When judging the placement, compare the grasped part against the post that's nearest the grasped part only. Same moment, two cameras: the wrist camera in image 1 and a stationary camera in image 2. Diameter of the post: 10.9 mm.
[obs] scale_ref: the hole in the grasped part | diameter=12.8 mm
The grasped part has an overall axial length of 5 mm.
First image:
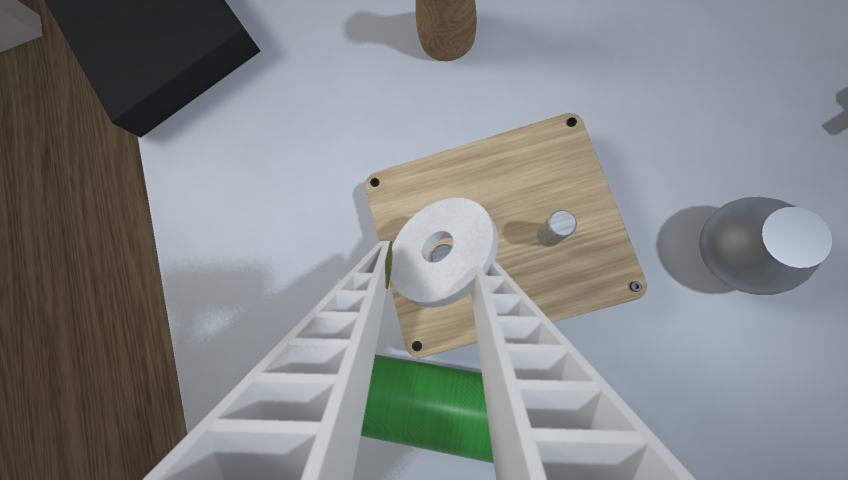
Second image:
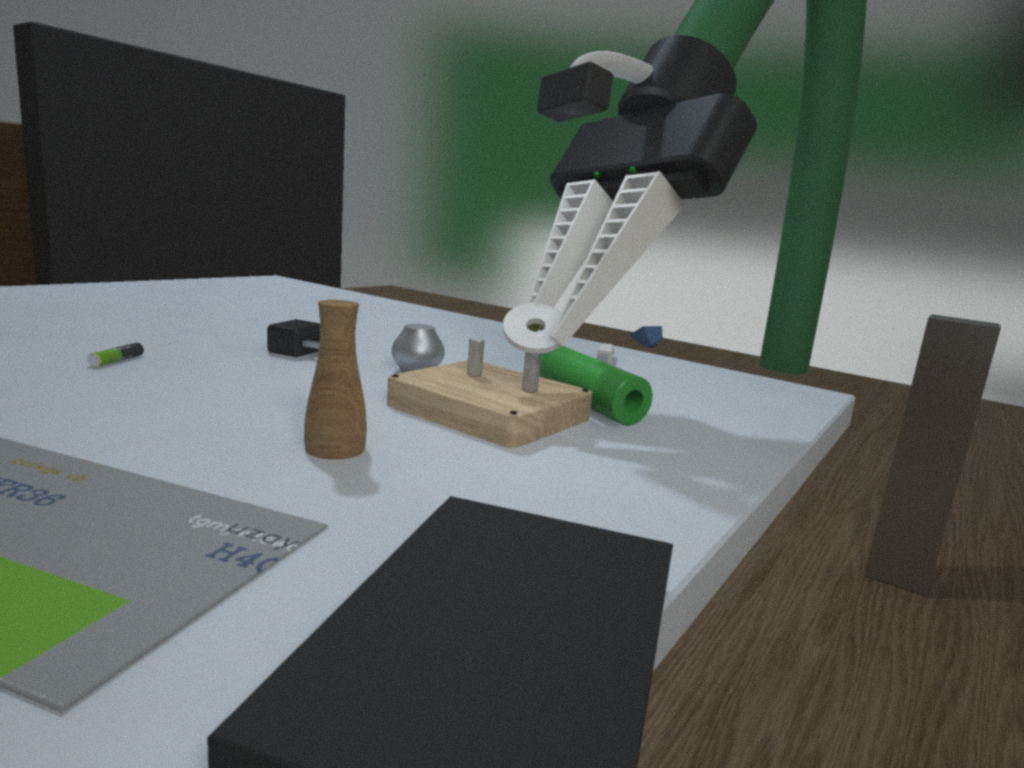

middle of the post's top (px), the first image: (444, 257)
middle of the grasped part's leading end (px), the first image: (443, 253)
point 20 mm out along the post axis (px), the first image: (440, 249)
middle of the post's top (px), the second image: (533, 352)
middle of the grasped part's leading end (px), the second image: (535, 330)
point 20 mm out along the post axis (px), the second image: (536, 322)
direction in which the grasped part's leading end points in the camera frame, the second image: [-0.03, 0.66, 0.75]
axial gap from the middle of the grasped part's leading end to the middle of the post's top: 14.5 mm
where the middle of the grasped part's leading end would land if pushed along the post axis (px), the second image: (533, 352)
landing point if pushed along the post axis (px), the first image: (446, 258)

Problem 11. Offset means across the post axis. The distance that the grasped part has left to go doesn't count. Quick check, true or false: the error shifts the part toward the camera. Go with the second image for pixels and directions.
False

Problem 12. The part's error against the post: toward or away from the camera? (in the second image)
Away

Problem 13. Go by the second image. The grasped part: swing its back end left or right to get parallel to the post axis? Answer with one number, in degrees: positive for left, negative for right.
-1

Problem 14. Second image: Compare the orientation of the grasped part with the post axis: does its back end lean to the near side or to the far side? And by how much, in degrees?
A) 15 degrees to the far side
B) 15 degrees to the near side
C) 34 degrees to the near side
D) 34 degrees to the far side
C

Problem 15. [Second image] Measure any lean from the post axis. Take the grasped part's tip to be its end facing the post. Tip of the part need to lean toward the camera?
Yes
